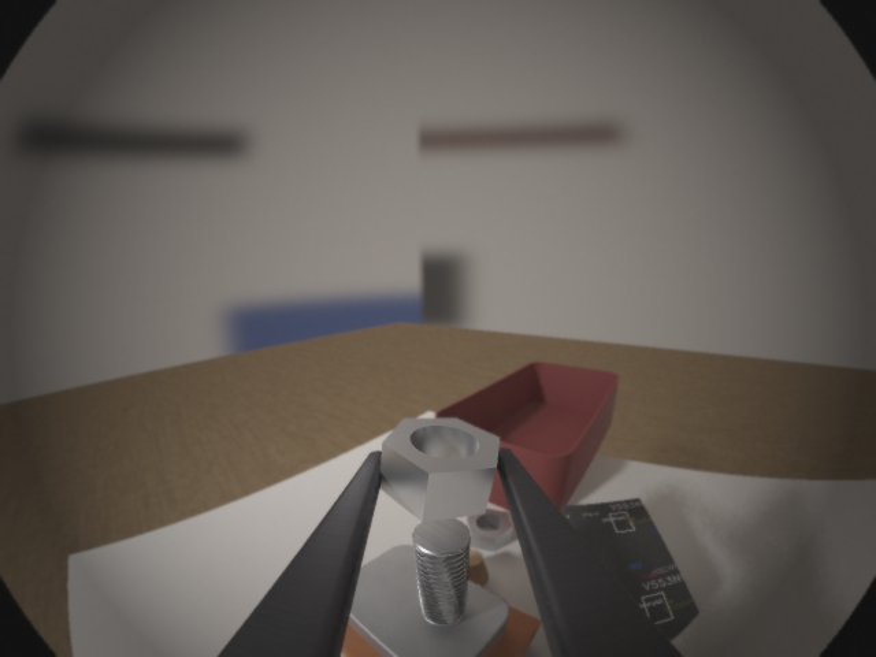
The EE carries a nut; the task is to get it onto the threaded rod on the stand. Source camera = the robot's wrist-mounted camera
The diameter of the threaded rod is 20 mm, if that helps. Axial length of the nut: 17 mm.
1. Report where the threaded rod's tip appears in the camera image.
(441, 533)
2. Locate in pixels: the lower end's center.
(437, 486)
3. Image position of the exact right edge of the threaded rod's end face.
(468, 532)
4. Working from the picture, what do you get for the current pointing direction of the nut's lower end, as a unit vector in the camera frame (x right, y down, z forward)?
[-0.12, 0.98, 0.14]
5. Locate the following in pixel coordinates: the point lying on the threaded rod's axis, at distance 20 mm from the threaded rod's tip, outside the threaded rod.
(440, 490)
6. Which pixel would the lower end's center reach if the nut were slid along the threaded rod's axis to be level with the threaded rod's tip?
(439, 524)
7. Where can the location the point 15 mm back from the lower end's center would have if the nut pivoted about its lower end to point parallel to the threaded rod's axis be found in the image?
(436, 447)
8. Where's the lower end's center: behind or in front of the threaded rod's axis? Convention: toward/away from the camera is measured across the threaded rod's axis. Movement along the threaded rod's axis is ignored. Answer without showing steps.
Behind
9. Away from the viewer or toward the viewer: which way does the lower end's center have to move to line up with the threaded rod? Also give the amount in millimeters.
Toward, 4.8 mm
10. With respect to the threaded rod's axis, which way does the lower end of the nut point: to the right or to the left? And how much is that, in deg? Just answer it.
Left, 8.3 degrees
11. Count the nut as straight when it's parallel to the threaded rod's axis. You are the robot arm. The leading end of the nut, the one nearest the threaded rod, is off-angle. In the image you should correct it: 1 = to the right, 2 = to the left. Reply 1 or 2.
1
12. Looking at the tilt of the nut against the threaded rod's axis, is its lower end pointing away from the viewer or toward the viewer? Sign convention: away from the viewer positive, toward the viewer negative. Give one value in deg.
-1.4
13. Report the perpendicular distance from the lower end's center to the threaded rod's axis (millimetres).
4.8 mm
